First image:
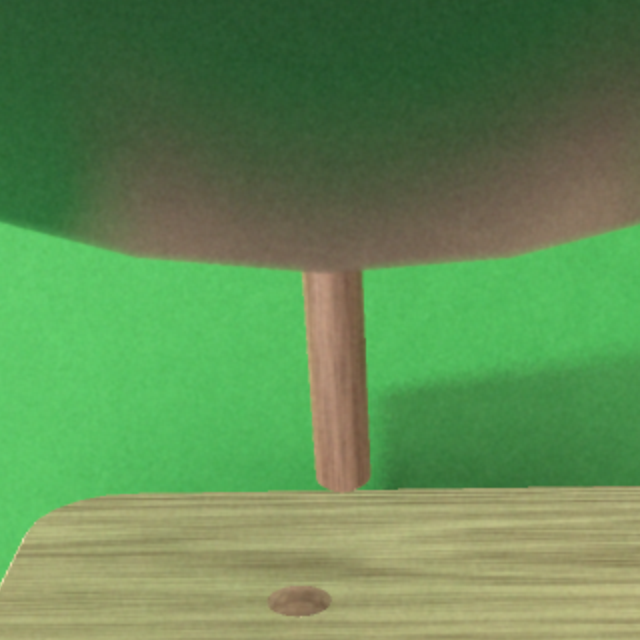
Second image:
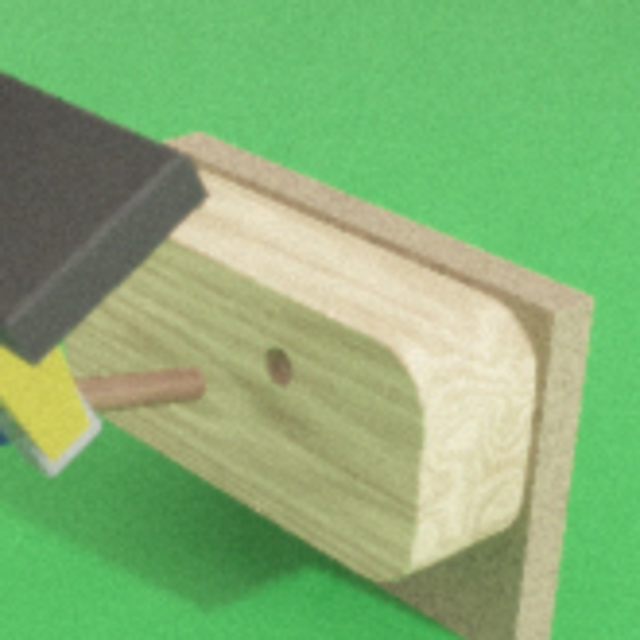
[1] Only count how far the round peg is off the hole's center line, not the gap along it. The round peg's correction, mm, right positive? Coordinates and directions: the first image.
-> -4 mm

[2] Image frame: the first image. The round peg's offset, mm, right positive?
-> 4 mm

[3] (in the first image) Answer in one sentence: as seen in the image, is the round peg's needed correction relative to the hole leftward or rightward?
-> Its needed correction is leftward.

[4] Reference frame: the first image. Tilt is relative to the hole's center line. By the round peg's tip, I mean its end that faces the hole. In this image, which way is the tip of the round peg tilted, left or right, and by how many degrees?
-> Right, 2 degrees

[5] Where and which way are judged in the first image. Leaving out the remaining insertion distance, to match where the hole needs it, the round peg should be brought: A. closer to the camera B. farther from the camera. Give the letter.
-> A

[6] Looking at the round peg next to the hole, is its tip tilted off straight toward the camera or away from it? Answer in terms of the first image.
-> Its tip is tilted off away from the camera.
